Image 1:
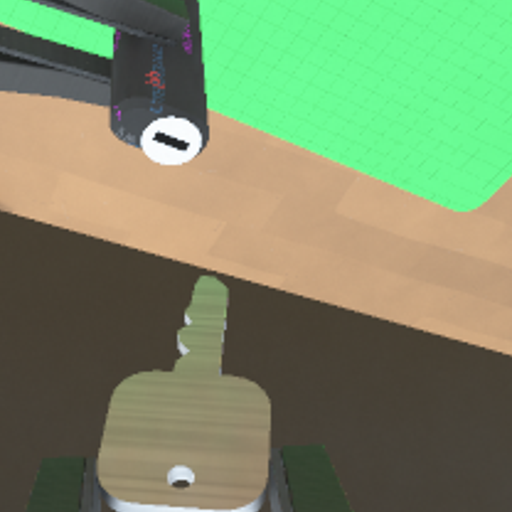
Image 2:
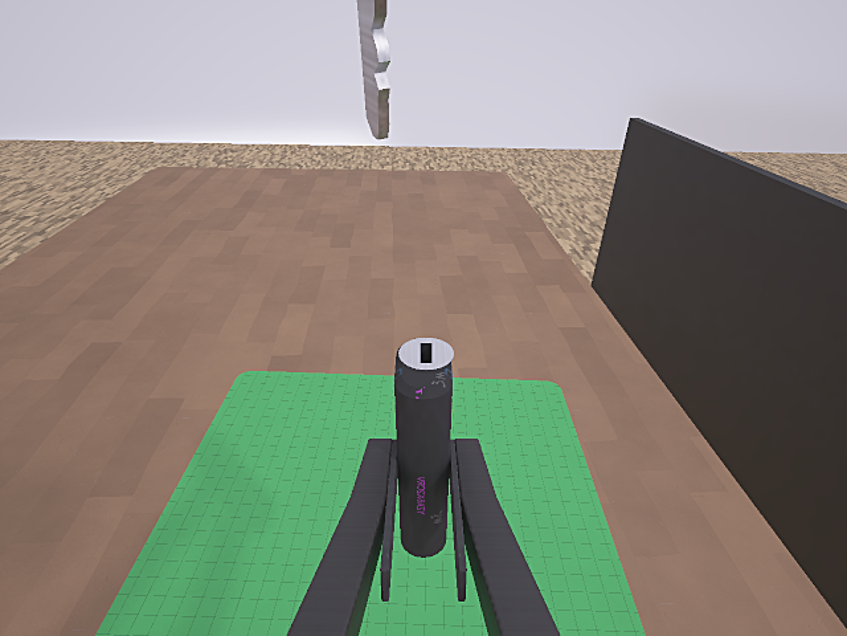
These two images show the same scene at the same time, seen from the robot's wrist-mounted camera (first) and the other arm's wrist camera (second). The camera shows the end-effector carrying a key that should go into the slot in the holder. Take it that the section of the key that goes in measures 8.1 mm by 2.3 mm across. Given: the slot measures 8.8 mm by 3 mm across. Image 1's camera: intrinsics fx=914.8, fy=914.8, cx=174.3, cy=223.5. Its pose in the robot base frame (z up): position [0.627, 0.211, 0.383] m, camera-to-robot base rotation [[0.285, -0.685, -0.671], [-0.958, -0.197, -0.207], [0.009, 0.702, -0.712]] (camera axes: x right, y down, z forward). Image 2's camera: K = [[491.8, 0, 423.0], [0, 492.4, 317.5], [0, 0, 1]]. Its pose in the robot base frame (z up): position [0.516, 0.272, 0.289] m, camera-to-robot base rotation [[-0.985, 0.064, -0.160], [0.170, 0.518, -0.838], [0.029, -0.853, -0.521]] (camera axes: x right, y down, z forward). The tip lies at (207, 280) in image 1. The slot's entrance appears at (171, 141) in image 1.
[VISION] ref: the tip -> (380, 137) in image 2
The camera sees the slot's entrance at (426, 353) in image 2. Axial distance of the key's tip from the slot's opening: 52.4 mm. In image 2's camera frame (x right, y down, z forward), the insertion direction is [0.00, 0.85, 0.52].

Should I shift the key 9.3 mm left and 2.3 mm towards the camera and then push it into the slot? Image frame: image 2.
Not yet. That move goes the wrong way. Tilt the key's rear end 9° away from the camera, pivoting on its tip. Roll it 28° clockwise, as seen from its rear end. Shift the key 9.3 mm right and 2.3 mm towards the camera. Then push it straight in.
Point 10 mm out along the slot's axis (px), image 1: (172, 168)
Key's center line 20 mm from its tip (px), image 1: (197, 359)
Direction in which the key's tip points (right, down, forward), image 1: [0.12, -0.62, 0.77]
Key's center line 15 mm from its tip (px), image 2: (375, 55)
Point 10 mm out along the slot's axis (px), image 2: (426, 319)
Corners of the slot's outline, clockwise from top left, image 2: (420, 343), (431, 343), (432, 363), (420, 363)
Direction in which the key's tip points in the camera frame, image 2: [0.01, 0.76, 0.65]
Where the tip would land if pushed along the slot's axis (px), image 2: (389, 348)
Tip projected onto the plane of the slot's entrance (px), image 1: (197, 115)
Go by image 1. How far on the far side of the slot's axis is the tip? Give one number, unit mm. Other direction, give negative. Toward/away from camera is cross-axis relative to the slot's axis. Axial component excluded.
-7.3
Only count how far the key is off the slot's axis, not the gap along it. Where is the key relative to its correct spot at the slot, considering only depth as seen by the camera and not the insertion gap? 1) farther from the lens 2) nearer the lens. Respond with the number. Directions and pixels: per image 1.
2
